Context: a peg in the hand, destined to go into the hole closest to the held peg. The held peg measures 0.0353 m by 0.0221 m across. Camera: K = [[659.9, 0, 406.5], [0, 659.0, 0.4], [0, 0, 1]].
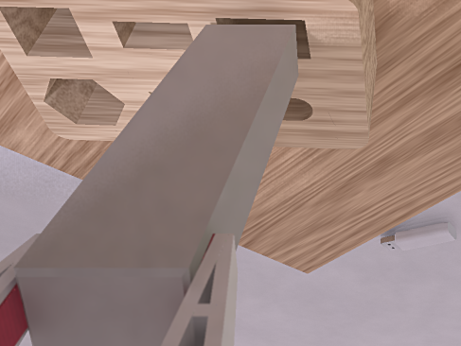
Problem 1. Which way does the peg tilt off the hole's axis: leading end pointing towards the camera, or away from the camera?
away

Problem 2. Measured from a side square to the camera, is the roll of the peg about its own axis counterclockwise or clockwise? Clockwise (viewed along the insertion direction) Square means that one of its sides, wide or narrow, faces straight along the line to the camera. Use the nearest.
counterclockwise

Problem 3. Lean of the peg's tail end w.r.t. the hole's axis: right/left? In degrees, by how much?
left, 5 deg

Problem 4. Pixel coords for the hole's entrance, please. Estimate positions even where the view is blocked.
(264, 39)

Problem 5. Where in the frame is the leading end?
(253, 49)

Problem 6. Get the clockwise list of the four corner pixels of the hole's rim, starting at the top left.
(215, 17), (304, 20), (311, 59), (226, 56)

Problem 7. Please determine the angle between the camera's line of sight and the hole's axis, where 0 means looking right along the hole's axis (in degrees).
48 deg

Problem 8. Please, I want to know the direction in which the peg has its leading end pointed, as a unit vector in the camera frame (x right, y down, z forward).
[0.00, -0.33, 0.94]

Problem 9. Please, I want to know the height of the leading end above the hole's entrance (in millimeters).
6 mm

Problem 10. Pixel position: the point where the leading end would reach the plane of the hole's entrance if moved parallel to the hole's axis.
(256, 38)

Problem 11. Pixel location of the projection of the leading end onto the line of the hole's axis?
(261, 49)
